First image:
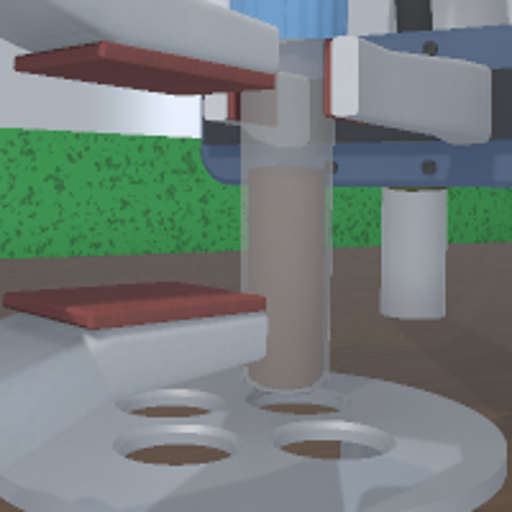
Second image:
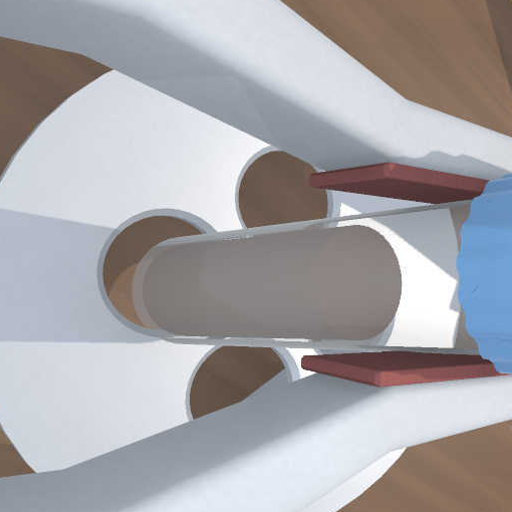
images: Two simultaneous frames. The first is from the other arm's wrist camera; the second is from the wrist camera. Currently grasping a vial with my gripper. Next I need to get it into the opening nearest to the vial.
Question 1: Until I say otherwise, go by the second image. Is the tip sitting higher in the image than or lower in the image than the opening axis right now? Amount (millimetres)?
lower, 3.5 mm

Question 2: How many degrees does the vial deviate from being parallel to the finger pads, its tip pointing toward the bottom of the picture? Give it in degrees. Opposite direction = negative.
+4

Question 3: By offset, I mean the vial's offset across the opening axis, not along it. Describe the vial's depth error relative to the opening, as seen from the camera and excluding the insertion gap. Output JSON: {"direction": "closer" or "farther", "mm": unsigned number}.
{"direction": "farther", "mm": 1.6}

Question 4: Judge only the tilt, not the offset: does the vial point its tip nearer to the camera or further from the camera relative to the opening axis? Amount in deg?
nearer, 9 deg

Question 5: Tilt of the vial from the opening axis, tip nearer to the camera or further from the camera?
nearer
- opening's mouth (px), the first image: (299, 399)
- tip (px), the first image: (284, 378)
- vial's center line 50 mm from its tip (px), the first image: (286, 193)
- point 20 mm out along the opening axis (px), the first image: (300, 323)
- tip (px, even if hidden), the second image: (183, 290)
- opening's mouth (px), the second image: (169, 273)
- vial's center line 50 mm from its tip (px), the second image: (338, 283)
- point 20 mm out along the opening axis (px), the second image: (205, 275)
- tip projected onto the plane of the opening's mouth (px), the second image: (174, 289)
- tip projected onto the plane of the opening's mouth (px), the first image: (284, 399)

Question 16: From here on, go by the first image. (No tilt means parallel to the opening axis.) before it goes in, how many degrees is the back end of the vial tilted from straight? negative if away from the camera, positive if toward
+10°

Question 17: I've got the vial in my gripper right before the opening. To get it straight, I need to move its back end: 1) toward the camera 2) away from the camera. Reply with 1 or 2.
2
